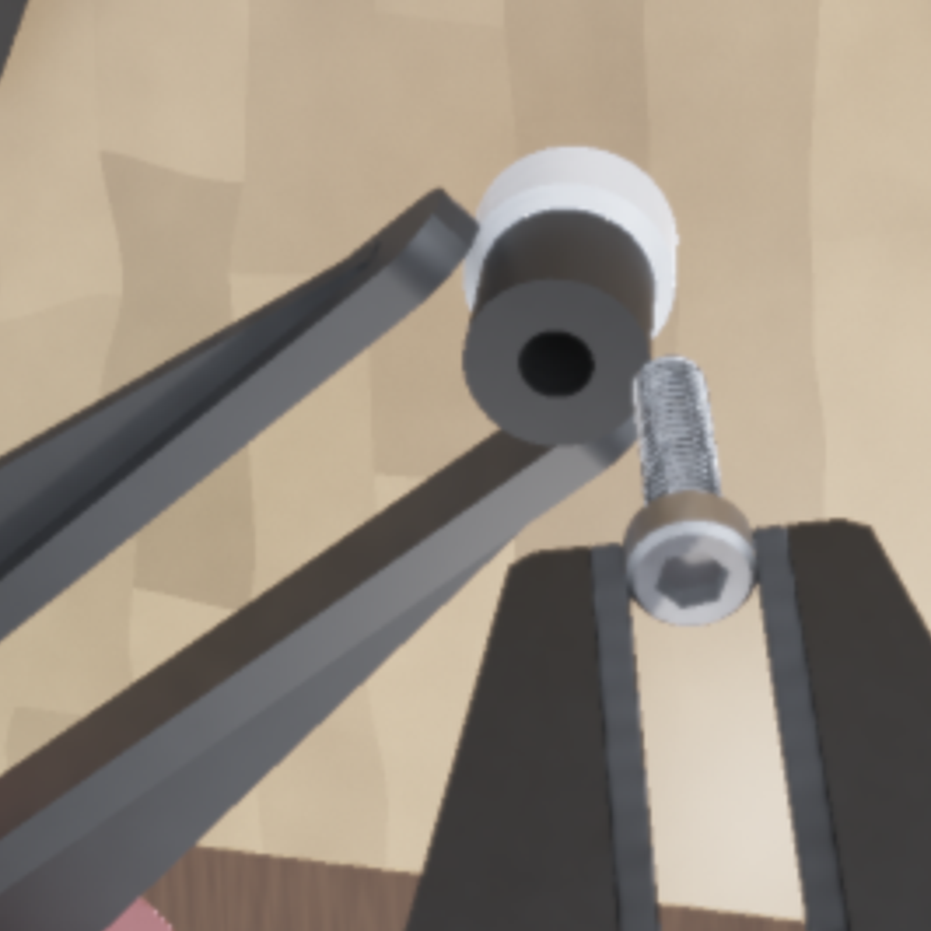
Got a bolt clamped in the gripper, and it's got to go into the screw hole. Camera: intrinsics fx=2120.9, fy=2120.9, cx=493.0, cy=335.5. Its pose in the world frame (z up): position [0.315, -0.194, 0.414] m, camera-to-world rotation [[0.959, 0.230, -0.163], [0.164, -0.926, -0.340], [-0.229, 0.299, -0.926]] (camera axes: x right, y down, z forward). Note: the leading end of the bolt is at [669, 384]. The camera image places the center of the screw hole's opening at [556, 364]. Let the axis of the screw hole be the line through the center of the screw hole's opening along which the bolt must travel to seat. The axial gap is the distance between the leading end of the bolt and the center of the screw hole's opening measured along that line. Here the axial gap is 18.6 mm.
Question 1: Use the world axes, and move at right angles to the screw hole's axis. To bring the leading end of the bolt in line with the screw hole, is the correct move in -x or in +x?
-x
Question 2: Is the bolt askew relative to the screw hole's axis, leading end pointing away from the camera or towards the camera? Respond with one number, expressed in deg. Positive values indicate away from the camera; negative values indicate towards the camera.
-4
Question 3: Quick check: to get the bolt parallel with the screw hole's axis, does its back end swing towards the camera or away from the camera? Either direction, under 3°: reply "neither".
Towards
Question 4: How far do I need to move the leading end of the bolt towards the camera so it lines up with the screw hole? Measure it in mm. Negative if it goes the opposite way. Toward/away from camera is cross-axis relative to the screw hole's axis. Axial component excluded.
-9.3
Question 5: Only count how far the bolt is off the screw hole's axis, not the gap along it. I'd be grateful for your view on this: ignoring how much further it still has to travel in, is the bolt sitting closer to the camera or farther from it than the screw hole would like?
closer
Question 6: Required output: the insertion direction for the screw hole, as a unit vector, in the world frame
[-0.16, 0.14, -0.98]
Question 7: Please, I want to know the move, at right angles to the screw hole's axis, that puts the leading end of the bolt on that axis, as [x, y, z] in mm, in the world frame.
[-7.4, -9.9, -0.2]
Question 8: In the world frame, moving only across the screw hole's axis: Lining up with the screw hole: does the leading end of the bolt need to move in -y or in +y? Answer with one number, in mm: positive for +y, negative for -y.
-9.9
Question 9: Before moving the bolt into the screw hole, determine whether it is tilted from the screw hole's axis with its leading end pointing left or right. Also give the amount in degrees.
Left, 5°
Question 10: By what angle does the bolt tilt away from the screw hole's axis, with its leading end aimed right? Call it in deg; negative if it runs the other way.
-5
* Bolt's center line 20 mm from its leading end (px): [691, 569]
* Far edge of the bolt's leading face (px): [665, 415]
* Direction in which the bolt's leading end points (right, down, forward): [0.01, -0.52, 0.85]
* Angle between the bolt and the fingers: 16°
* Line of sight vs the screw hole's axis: 28°
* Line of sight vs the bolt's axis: 33°
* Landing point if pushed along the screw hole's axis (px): [675, 265]
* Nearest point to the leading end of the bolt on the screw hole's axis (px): [537, 491]
